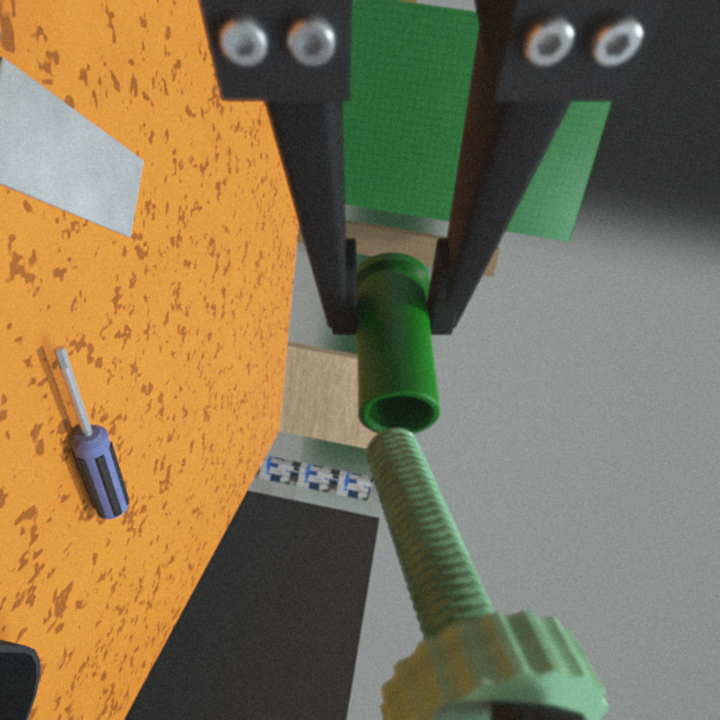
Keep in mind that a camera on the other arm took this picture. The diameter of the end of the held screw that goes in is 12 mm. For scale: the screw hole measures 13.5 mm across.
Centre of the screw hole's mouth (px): [399, 415]
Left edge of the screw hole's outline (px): [368, 417]
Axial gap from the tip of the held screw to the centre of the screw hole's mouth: 0.49 cm
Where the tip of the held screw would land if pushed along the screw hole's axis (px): [390, 429]
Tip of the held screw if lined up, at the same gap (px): [400, 434]
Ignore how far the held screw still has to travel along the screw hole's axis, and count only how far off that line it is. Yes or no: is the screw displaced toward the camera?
No
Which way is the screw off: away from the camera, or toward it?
away
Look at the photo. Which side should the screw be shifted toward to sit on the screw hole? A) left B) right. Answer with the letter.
B
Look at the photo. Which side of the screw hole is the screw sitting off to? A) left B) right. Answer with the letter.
A
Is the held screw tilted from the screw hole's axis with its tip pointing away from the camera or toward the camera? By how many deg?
Away, 21°
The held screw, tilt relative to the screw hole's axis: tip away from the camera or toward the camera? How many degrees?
Away, 21°
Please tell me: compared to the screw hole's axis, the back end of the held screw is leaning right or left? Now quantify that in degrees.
Right, 12°
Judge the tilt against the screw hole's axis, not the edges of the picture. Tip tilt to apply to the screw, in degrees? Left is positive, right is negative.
-12°
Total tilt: 24°
